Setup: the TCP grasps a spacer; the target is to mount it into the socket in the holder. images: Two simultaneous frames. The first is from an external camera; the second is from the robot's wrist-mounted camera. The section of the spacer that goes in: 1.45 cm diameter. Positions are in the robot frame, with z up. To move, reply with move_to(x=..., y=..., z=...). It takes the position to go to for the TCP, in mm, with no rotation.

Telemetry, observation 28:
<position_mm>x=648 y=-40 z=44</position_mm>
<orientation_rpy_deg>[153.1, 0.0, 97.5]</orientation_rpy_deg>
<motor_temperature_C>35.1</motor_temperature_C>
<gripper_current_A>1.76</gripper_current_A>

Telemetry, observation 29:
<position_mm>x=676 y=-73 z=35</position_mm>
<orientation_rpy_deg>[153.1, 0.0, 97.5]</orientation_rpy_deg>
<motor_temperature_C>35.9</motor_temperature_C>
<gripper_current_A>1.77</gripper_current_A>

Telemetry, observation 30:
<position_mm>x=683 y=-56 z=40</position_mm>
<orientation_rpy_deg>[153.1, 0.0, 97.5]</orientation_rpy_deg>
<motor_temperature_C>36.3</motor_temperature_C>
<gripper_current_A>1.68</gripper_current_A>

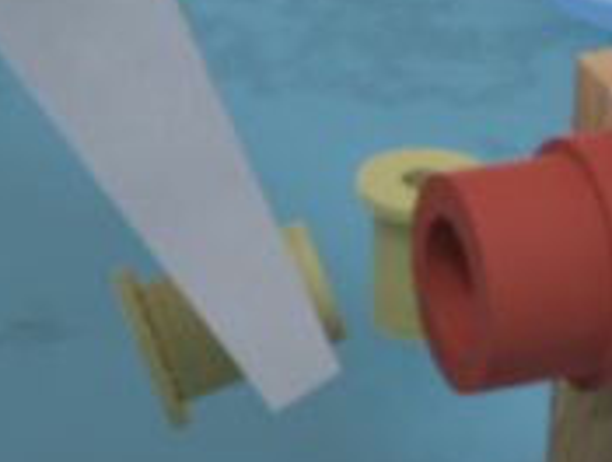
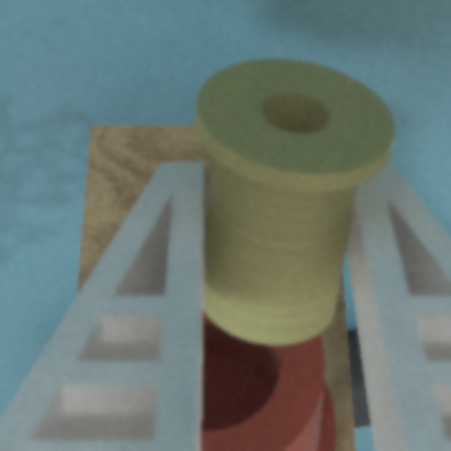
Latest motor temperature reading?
36.3 C
